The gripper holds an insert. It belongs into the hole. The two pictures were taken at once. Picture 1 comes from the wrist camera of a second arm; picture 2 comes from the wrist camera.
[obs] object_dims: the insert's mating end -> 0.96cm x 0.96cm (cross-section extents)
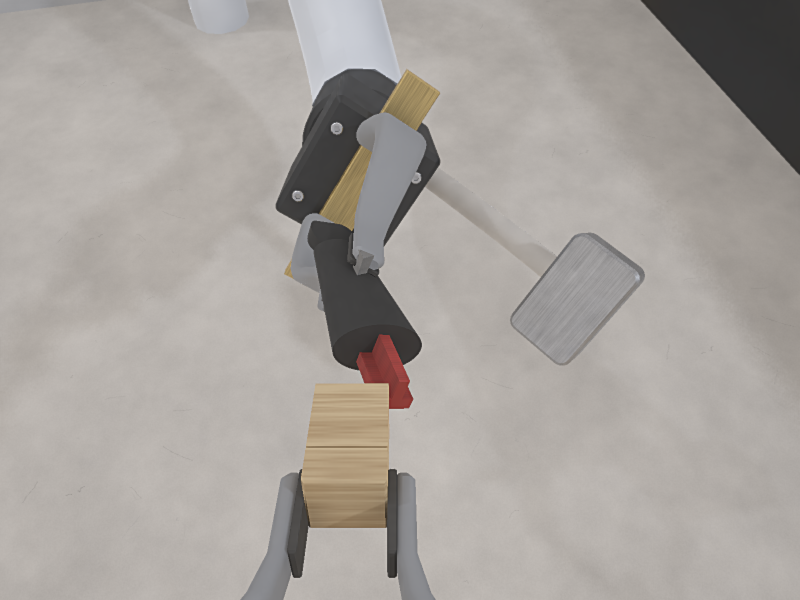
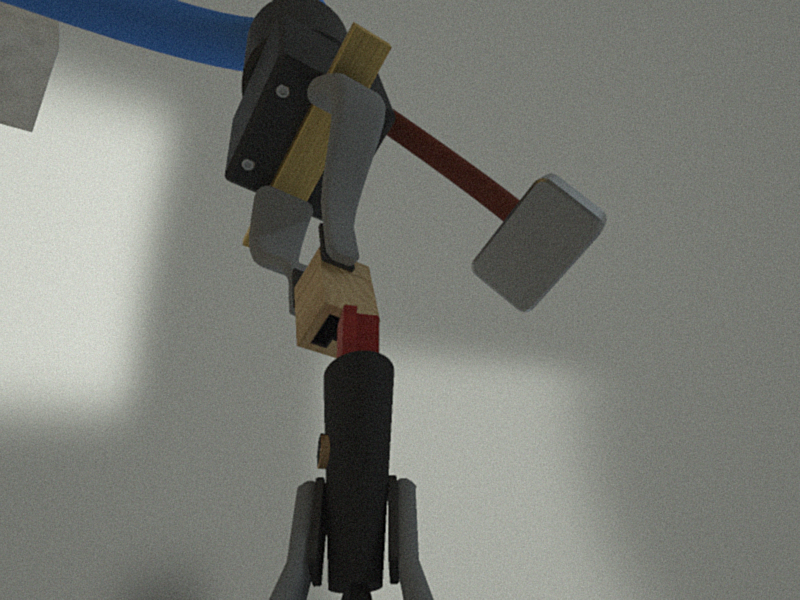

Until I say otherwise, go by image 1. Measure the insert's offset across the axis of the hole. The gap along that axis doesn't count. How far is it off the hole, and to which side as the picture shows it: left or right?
11 mm to the right
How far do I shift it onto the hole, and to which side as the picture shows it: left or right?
11 mm to the left
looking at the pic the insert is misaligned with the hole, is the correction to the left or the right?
to the left
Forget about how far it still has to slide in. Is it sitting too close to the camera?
Yes
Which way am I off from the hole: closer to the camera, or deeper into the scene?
Closer to the camera.
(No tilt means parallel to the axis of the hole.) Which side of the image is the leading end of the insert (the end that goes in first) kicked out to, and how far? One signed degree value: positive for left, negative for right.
-18°
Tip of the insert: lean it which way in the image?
Left
